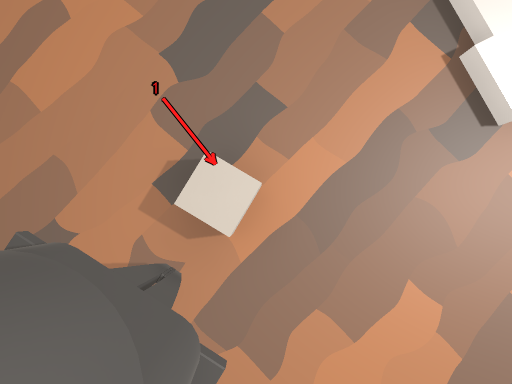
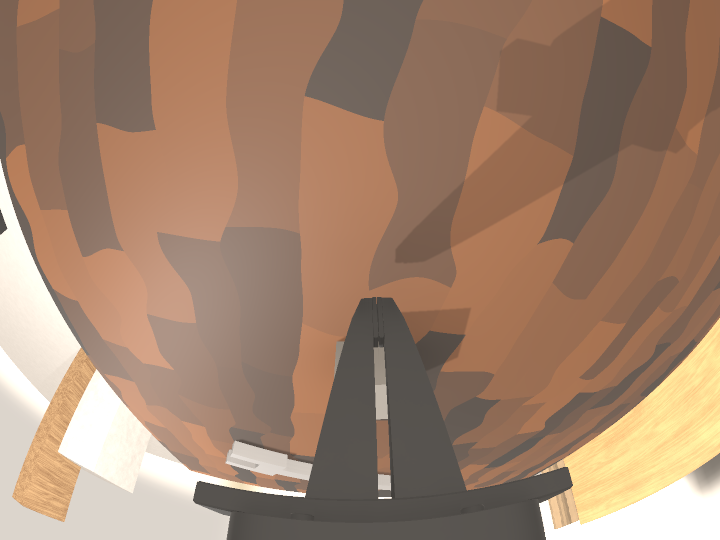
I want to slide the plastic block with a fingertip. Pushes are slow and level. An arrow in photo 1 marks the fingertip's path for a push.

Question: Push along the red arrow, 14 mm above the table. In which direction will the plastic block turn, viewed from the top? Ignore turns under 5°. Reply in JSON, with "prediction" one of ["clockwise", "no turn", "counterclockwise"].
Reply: {"prediction": "clockwise"}

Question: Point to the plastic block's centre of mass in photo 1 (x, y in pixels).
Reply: (220, 194)
